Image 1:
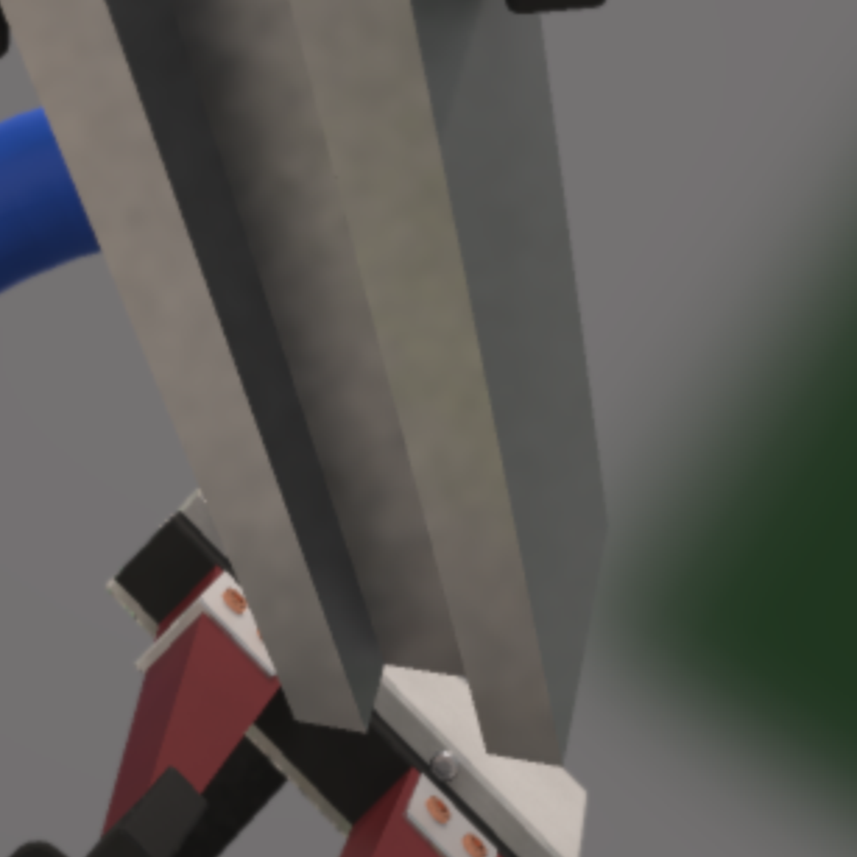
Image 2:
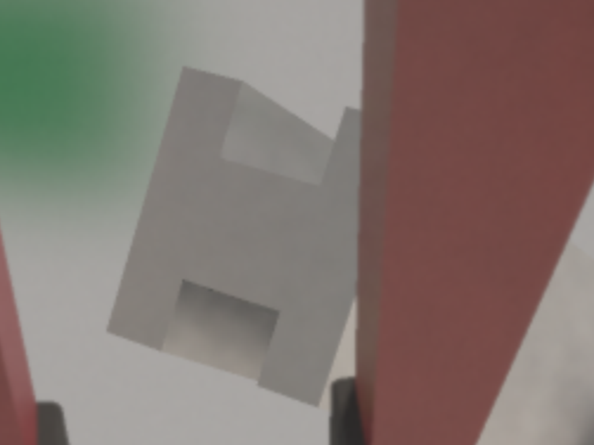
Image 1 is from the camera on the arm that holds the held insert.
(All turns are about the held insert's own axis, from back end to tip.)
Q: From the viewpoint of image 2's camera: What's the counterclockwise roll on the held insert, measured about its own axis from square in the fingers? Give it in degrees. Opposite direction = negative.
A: 21

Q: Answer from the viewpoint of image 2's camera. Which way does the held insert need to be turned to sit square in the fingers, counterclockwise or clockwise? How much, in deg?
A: 21 degrees clockwise

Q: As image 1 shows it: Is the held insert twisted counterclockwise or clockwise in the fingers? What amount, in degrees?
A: 21 degrees clockwise
